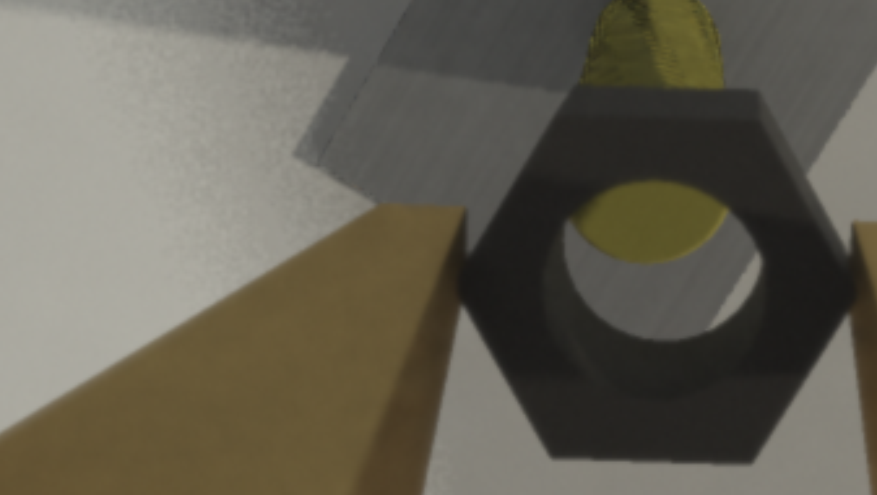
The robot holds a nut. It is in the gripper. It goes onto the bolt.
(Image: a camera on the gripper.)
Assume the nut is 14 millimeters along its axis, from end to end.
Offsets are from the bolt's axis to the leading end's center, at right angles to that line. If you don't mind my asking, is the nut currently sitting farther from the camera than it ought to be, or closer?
farther
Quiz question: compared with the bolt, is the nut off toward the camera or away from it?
Away from it
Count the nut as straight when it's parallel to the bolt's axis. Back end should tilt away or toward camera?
away
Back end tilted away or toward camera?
toward
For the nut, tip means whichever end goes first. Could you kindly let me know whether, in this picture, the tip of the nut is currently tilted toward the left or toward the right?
The tip is tilted toward the right.
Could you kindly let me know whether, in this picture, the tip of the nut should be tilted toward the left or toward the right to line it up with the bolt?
The tip should be tilted toward the left.
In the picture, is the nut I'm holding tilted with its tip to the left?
No
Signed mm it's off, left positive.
-1.7 mm
